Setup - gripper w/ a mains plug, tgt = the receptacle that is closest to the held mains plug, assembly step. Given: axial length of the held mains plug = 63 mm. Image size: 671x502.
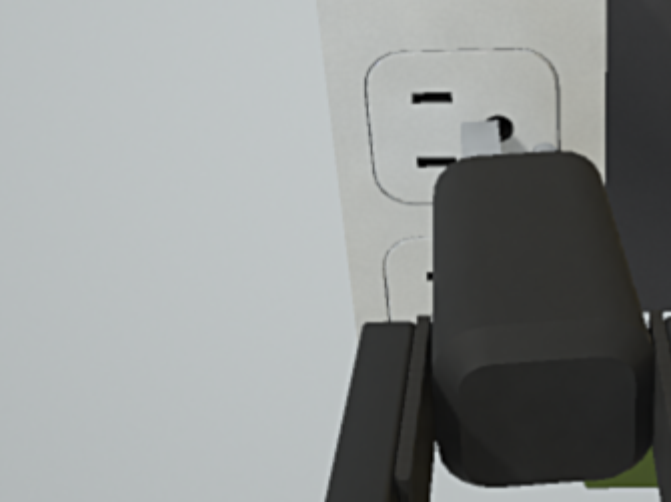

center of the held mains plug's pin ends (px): (510, 155)
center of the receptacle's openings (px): (464, 129)
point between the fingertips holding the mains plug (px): (540, 363)
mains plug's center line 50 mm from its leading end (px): (537, 346)
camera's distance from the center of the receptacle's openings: 17.4 cm
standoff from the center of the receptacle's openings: 0.8 mm
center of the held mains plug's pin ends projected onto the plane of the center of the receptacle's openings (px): (510, 153)
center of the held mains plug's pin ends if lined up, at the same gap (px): (463, 131)

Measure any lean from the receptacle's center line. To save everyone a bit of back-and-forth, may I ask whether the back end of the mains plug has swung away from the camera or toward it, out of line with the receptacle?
Toward

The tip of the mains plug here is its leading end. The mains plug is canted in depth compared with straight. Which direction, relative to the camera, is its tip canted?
Away from the camera

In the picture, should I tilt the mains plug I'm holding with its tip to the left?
No

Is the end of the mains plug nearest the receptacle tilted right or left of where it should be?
left

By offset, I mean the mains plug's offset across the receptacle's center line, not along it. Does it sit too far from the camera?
Yes.

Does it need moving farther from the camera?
No.
